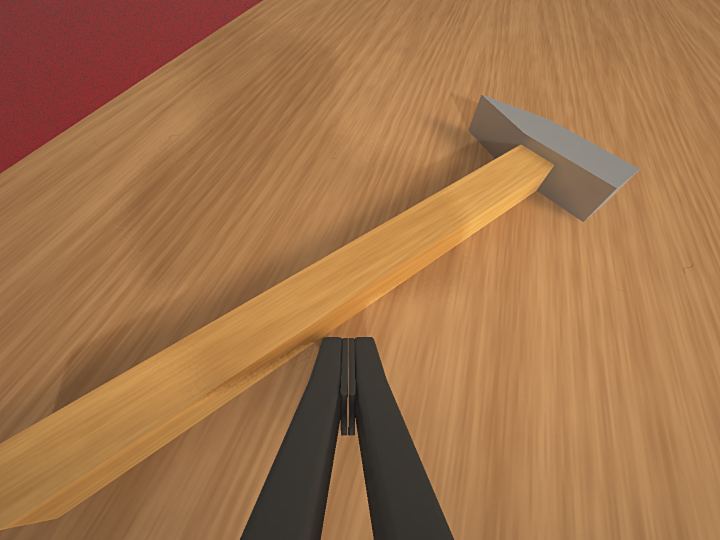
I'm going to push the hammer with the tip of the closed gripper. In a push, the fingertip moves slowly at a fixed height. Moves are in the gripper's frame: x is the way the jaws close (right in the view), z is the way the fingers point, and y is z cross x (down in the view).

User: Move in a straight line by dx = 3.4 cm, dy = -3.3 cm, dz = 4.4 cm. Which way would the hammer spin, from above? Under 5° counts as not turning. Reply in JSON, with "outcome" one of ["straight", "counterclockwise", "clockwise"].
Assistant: {"outcome": "clockwise"}
